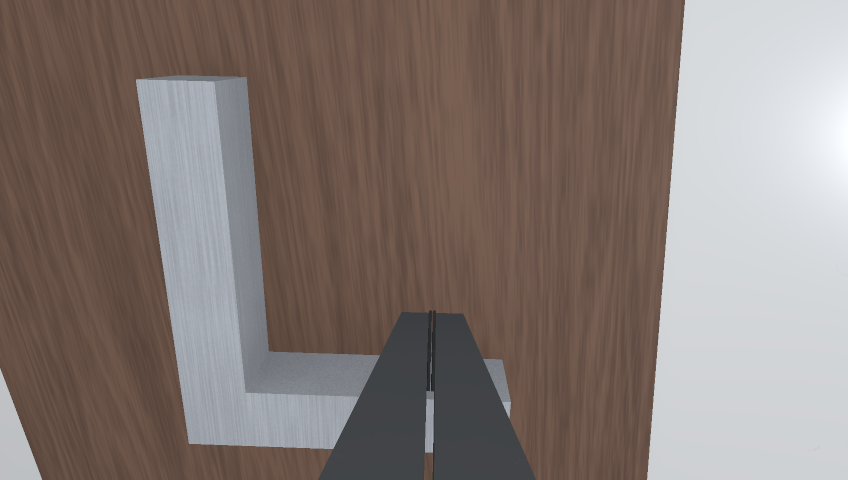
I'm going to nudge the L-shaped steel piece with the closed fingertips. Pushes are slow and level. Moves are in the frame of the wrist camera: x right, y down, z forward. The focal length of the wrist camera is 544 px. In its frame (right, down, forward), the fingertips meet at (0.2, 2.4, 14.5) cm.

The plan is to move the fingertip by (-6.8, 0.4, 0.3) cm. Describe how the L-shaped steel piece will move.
It slides along with almost no turn.

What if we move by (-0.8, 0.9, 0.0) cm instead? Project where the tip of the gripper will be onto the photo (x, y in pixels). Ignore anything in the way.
(399, 364)

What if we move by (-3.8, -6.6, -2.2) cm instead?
(266, 52)
